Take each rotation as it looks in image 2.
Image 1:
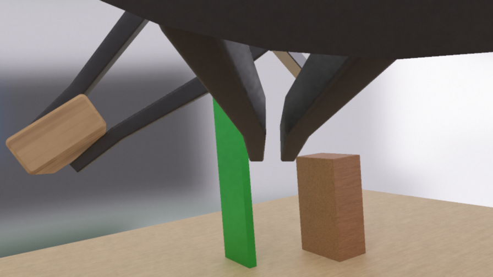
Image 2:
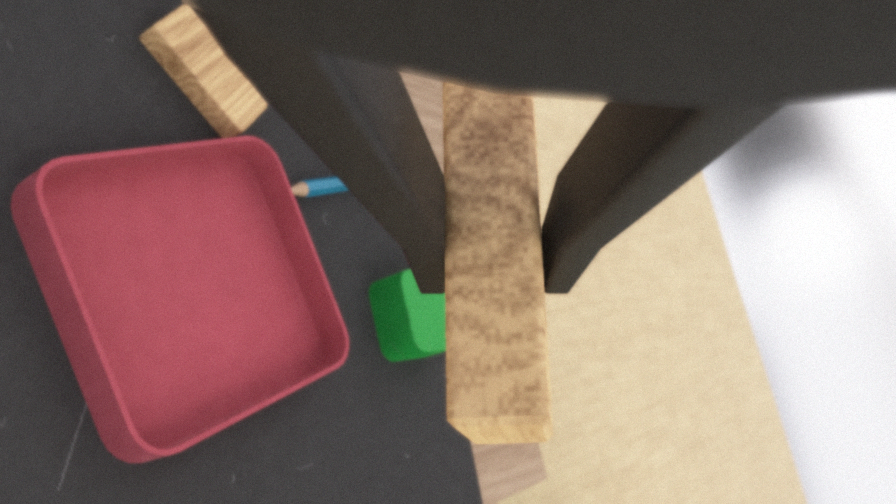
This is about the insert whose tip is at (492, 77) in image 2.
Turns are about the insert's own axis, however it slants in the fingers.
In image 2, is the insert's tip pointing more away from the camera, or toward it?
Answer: Away
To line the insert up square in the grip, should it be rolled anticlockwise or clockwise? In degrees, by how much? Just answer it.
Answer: Clockwise, 8 deg
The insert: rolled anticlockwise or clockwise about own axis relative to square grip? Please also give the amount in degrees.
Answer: Anticlockwise, 8 deg
